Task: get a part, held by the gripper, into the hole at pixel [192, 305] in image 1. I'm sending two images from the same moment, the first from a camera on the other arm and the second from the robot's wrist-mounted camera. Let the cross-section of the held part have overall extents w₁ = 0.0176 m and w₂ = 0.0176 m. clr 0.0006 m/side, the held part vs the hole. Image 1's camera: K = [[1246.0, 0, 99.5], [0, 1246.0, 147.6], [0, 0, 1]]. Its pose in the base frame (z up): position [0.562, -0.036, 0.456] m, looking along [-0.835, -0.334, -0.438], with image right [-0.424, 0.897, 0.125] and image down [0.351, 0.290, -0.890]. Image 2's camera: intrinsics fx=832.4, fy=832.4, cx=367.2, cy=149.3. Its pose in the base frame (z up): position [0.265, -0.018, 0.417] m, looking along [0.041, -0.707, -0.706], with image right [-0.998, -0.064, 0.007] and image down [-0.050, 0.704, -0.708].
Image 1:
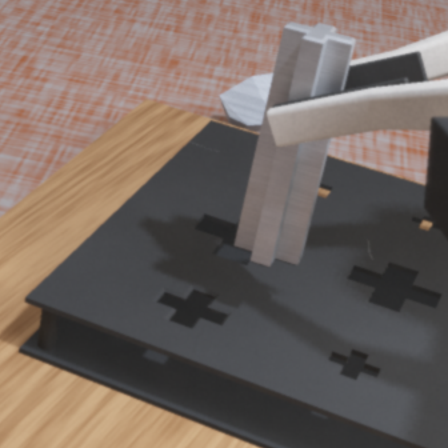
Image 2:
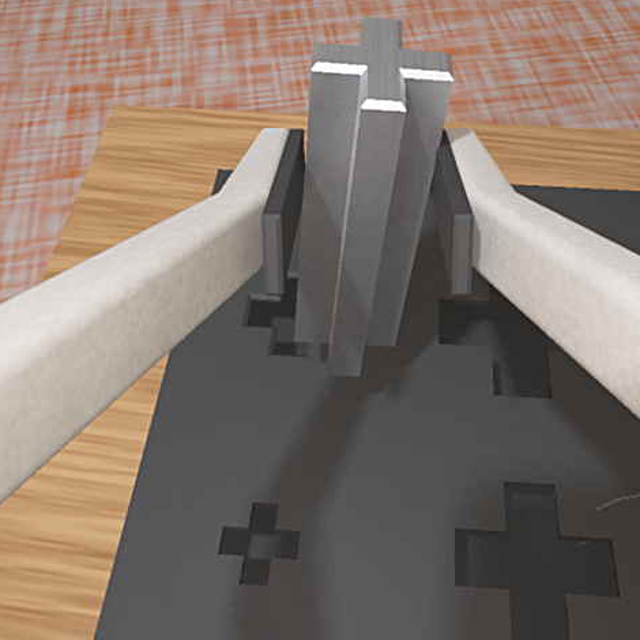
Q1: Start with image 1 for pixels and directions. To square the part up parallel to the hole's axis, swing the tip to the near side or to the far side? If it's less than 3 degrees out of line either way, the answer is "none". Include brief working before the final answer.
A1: Tip at (267, 253)
50 mm back along its center line: (308, 79)
If it were straight, that would be at (303, 83)
The difference has a component of 6.3 px to the far side
At about 1.45 px/mm, that's 6.3 / 1.45 = 4.3 mm
Its upper end leans asin(4.3 / 50) = 5° that way, so its tip points to the near side
Answer: far side
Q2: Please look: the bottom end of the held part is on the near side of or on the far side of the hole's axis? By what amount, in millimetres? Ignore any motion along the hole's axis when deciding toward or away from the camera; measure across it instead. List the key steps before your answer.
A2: Image 1: tip at (267, 253), hole at (192, 305)
Image 2: tip at (344, 333), hole at (294, 312)
Let g be the gap along the axis, d the offset away from image 1's camera, and s the offset to the right in image 1
s ≈ 16.9 mm
In image 1 it looks 17.5 mm out along the axis: 0.84 g + 0.54 d - 0.02 s = 17.5
In image 2 it looks 8.5 mm across the axis (right is positive): 1.0 d + 0.04 s = 8.5
Solving: g = 16.2 mm, d = 7.8 mm
Answer: 7.8 mm to the far side
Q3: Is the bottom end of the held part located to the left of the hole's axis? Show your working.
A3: Tip at (267, 253), hole at (192, 305)
Gap along the axis ≈ 16.1 mm
Pushed straight in, it lands at (256, 304)
Its miss has a component of 62.6 px right
Scale that way ≈ 3.7 px/mm
Offset = 62.6 / 3.7 = 16.9 mm
Answer: no
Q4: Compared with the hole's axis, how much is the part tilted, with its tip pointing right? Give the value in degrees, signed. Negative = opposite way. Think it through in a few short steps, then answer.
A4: Tip at (267, 253)
50 mm back along its center line: (308, 79)
If it were straight, that would be at (303, 83)
The difference has a component of 4.4 px right
At about 4.01 px/mm, that's 4.4 / 4.01 = 1.1 mm
Its upper end leans asin(1.1 / 50) = 1° that way, so its tip points left
Answer: -1
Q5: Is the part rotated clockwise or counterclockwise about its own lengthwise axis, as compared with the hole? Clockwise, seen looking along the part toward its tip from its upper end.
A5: counterclockwise
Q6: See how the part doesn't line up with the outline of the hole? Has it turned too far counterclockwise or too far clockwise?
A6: counterclockwise
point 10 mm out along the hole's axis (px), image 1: (198, 274)
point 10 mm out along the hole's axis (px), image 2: (291, 283)
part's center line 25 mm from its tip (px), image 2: (356, 245)
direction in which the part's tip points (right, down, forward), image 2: [-0.10, 0.70, 0.71]
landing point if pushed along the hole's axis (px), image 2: (345, 379)
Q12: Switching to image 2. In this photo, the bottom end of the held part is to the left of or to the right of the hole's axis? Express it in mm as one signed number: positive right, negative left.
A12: +9.2
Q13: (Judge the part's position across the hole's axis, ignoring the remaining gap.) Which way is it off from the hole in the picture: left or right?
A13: Right
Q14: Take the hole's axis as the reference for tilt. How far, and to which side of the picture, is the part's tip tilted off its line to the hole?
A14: 5° to the left
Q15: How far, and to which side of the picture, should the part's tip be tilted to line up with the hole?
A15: 5° to the right
